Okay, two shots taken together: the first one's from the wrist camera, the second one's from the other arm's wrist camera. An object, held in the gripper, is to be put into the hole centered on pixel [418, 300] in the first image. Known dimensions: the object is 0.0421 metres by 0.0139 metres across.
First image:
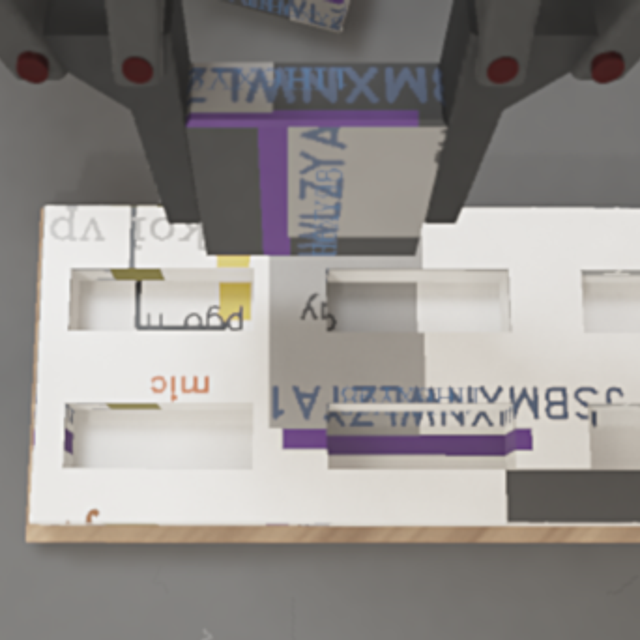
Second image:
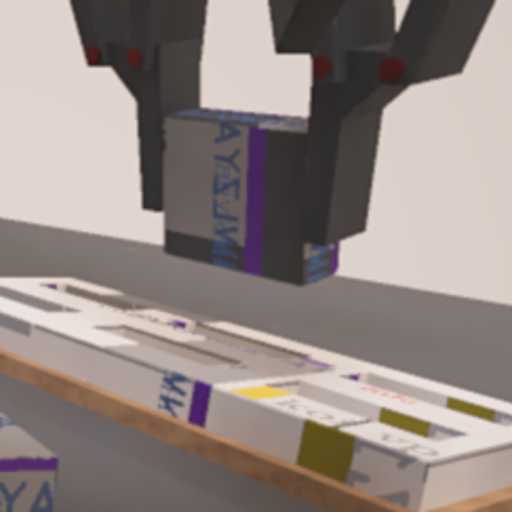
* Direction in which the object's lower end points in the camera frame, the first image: [0.00, 0.38, 0.93]
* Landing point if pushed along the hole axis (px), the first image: (306, 277)

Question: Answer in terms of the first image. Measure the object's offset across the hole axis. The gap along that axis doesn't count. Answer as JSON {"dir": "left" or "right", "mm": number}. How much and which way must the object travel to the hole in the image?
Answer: {"dir": "right", "mm": 27}

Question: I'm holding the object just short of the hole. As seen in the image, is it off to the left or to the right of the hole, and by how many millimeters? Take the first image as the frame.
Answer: To the left, 27 mm

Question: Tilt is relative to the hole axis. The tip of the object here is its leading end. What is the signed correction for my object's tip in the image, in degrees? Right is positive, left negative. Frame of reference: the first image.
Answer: -4°

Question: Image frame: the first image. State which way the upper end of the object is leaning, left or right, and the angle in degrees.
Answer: Left, 4 degrees

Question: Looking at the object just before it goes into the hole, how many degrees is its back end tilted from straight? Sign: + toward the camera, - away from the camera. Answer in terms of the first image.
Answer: -13°

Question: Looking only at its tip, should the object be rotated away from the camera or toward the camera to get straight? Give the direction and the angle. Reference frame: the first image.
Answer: Away from the camera, 13°
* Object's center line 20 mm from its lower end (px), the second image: (249, 185)
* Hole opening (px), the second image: (163, 343)
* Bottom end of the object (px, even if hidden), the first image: (310, 230)
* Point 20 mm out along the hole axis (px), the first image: (433, 269)
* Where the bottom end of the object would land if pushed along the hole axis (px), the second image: (227, 370)
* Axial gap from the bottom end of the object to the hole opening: 27 mm
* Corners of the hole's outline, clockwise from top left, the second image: (88, 326), (125, 324), (244, 362), (207, 365)
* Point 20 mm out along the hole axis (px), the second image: (174, 272)
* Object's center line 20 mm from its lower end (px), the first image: (313, 161)
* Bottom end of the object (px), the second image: (246, 264)
